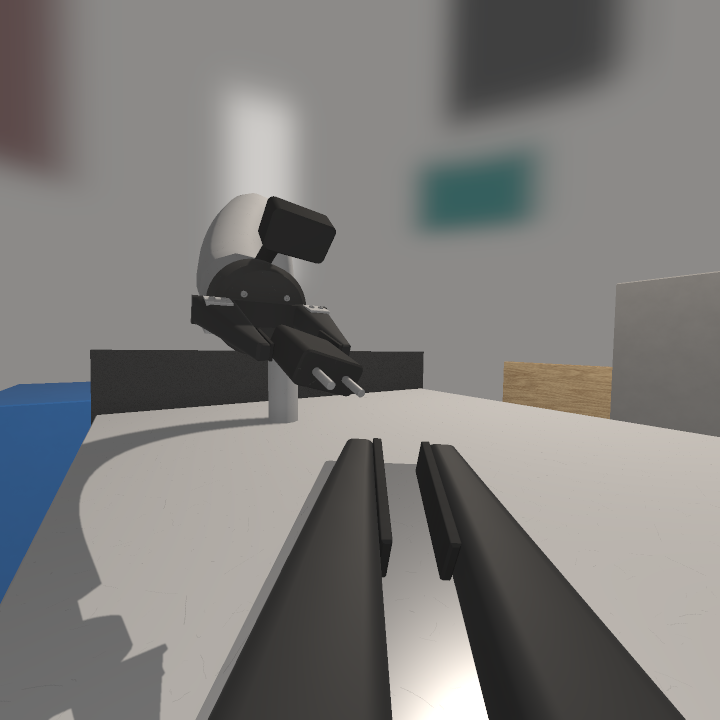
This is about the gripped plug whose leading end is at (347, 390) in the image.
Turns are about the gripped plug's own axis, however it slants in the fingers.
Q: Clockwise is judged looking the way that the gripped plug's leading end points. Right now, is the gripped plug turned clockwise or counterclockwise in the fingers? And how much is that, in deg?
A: 16° counterclockwise

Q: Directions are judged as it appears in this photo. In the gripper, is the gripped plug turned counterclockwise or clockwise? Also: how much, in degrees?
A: 16° clockwise

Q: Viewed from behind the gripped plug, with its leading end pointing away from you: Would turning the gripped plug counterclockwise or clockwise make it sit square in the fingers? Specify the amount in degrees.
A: 16° clockwise

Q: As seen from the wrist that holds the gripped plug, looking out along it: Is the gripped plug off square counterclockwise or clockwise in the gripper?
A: Counterclockwise
